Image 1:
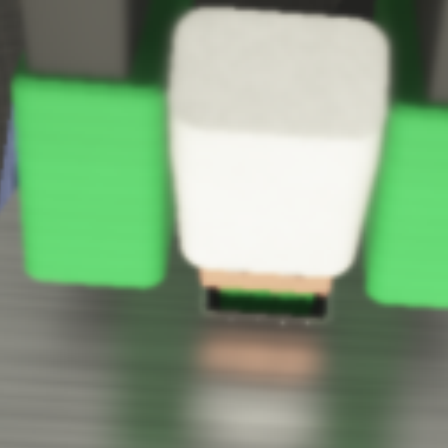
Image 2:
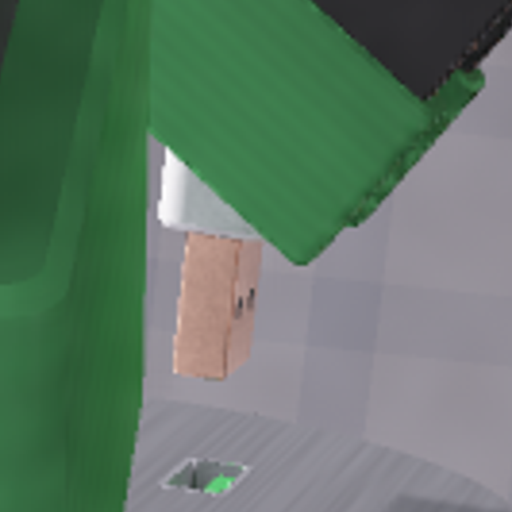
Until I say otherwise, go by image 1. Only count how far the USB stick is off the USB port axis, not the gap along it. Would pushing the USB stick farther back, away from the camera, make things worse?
No
